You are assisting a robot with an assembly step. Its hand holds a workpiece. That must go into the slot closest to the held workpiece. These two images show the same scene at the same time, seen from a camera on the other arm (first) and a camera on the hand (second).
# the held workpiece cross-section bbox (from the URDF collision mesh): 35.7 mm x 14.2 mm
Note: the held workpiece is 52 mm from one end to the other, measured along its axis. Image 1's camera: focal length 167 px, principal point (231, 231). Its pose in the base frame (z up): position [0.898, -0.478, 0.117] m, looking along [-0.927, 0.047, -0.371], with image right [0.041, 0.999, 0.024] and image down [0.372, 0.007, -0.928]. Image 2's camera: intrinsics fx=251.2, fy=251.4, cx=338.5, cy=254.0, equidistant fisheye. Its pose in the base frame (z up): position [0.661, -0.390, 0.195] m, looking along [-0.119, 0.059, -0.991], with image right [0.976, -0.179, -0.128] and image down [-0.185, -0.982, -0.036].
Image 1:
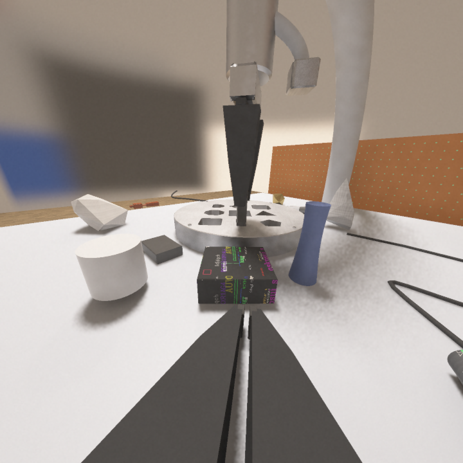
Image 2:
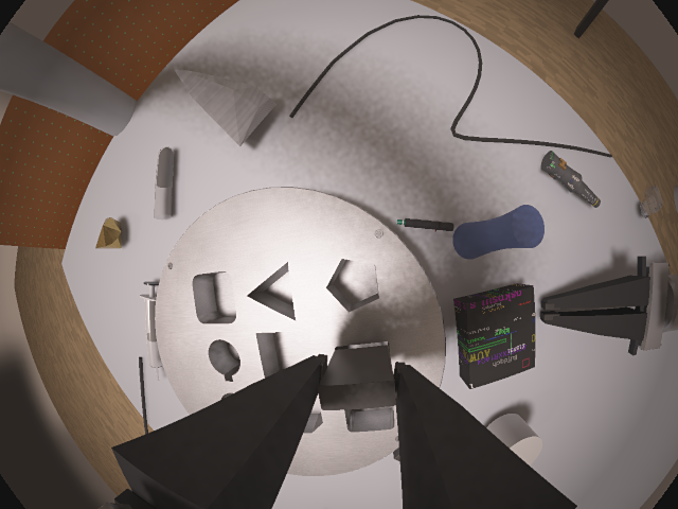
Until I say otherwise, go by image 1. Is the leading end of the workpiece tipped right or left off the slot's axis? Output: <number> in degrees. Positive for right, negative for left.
0
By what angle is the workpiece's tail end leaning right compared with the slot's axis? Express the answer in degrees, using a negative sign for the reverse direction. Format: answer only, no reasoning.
0
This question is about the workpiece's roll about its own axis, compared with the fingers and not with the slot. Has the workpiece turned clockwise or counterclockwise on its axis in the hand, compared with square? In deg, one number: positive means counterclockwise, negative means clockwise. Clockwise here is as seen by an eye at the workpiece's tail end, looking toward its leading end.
12
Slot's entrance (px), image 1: (240, 222)
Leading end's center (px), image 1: (241, 218)
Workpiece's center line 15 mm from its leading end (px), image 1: (241, 209)
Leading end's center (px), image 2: (362, 357)
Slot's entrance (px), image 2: (362, 354)
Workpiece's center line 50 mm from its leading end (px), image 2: (357, 394)
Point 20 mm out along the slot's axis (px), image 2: (361, 366)
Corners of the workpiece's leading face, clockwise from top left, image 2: (333, 349), (388, 344), (390, 364), (336, 369)
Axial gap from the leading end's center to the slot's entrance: 5.5 mm
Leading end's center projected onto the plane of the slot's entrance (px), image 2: (362, 354)
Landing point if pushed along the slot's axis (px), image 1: (240, 222)
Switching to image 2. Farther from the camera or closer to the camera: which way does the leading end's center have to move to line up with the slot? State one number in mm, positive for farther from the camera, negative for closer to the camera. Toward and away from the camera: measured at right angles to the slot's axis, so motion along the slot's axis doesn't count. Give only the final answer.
0.0
